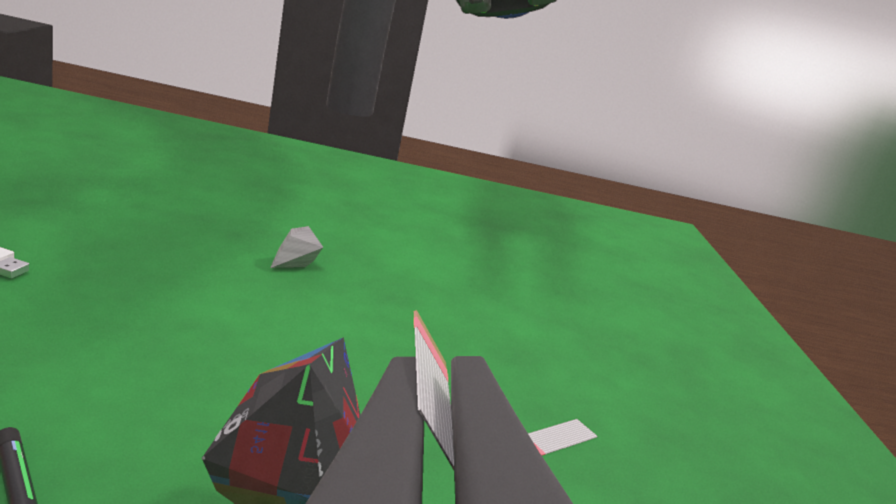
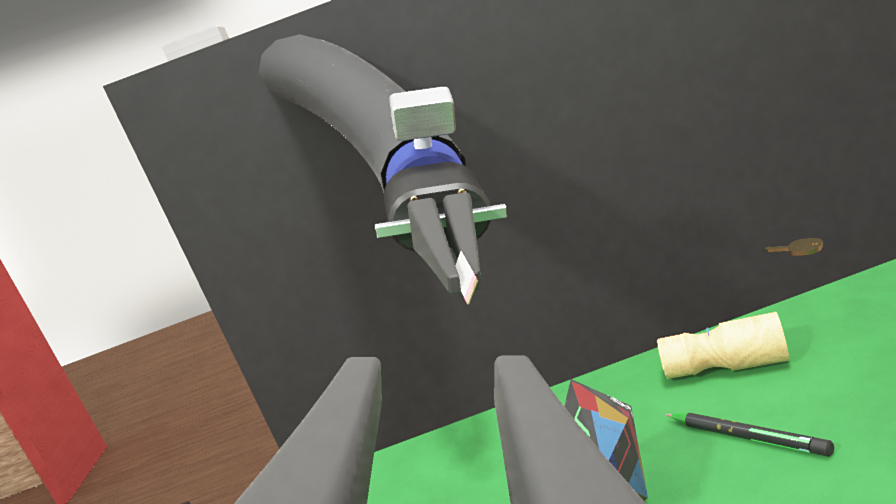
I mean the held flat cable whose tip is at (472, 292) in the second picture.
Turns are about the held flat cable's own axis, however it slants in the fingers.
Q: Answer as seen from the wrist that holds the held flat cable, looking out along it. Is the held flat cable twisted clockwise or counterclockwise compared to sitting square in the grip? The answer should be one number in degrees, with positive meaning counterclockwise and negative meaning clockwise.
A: 27

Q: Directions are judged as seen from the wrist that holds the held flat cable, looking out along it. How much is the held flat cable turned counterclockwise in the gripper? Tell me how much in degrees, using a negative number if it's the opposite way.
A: 27

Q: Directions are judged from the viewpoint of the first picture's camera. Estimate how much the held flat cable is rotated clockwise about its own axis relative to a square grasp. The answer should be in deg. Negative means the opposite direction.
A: -27

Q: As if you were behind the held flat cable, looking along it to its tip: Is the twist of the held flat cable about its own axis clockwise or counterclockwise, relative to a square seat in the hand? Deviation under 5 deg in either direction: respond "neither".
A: counterclockwise
